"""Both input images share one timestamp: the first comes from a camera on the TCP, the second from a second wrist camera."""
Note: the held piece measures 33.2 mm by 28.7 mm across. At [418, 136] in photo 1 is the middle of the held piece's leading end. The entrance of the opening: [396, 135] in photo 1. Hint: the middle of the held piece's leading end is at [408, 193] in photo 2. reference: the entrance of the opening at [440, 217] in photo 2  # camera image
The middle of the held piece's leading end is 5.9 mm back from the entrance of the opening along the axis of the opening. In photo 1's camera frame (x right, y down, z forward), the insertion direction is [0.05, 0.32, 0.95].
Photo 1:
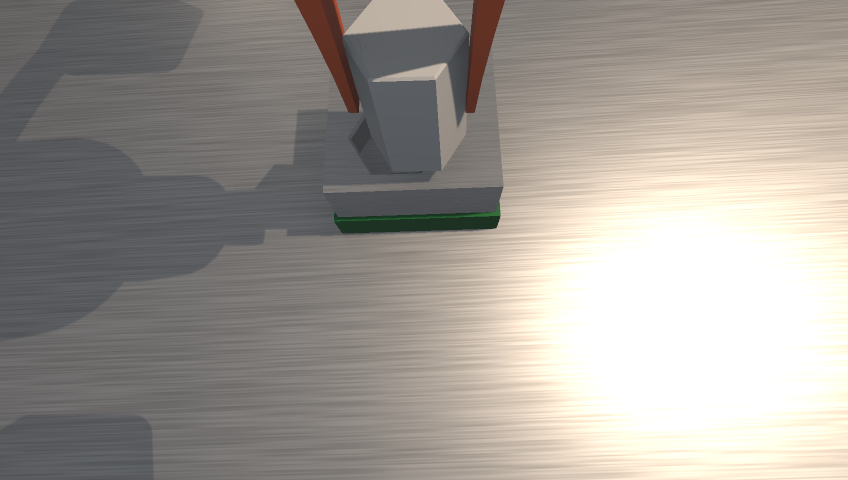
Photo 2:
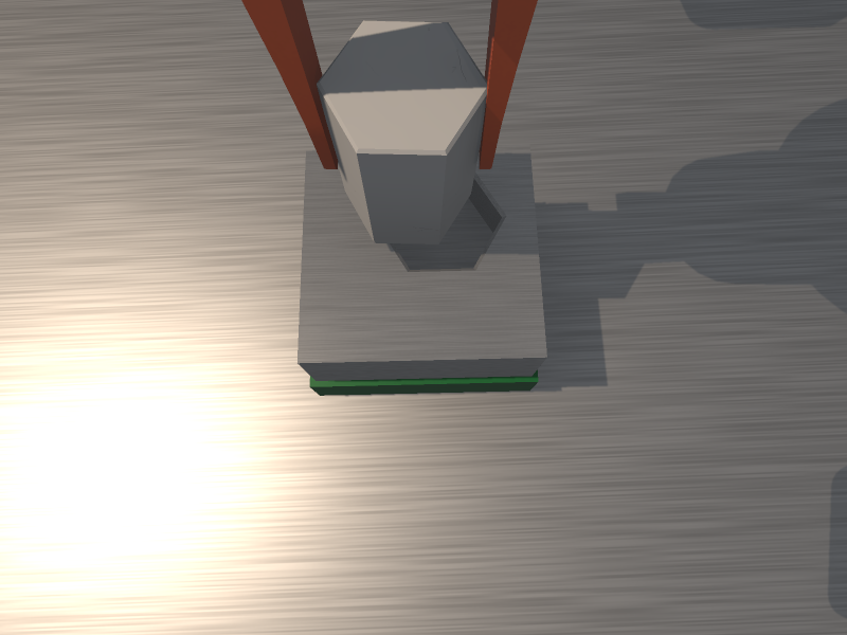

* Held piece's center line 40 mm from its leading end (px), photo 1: [405, 49]
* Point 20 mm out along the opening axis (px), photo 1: [389, 102]
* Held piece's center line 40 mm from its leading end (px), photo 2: [404, 101]
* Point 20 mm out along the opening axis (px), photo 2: [440, 179]
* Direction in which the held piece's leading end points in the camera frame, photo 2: [-0.01, 0.23, 0.97]
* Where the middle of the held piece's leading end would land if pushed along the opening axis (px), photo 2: [409, 204]
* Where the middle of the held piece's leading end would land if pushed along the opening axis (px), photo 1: [419, 144]

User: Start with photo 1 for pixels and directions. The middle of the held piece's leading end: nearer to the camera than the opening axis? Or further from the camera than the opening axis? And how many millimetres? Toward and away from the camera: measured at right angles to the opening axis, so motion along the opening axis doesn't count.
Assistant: Nearer, 5.2 mm

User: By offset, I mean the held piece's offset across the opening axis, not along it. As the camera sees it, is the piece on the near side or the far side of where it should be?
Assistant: the near side

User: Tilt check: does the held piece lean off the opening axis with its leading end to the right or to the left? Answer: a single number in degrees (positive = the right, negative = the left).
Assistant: 1

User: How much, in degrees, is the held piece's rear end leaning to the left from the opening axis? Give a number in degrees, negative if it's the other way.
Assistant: 1

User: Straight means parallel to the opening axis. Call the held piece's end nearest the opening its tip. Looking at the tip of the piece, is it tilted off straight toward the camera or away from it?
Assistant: Toward

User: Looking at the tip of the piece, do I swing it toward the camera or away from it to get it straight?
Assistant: Away

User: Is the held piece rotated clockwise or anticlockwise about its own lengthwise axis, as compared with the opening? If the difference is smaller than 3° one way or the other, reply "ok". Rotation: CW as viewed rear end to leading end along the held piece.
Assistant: ok

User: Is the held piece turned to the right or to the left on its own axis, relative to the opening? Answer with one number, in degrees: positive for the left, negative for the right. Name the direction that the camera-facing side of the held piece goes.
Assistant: 2
